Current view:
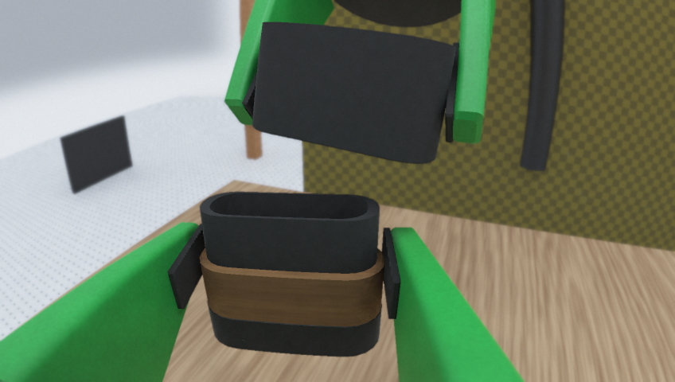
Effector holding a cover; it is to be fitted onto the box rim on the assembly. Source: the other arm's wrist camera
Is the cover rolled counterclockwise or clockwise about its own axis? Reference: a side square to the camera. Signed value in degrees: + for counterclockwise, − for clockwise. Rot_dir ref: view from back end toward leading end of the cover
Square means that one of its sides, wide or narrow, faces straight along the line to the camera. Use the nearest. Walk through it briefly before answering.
Across its leading end, its midline runs from (259, 122) to (434, 160)
Square to the camera, that would run from (248, 127) to (433, 152)
So it's rolled about 19° clockwise
Answer: -19
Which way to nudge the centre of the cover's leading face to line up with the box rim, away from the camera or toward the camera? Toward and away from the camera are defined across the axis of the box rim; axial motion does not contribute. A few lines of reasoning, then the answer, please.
Leading end at (340, 139), box rim at (287, 204)
Gap along the axis ≈ 14.3 mm
Pushed straight on, it lands at (340, 191)
Its miss has a component of 12.5 px away from the camera
Scale that way ≈ 1.4 px/mm
Offset = 12.5 / 1.4 = 8.9 mm
Answer: Toward
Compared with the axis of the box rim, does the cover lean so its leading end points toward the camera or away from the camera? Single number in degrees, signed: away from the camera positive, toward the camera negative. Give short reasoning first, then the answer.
If it were straight, the cover would be seen about 78° from end-on
It's seen about 78° from end-on
Its back end leans 78 - 78 = 0°
Answer: 0
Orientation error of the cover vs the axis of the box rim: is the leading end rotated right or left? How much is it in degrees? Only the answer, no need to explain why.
7° left
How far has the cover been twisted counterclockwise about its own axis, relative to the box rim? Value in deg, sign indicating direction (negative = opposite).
-18
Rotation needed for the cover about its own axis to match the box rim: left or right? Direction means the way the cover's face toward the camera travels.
Right
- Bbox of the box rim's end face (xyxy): [199, 191, 379, 220]
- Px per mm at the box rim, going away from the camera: 1.6
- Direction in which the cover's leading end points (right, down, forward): [-0.13, 0.93, 0.33]
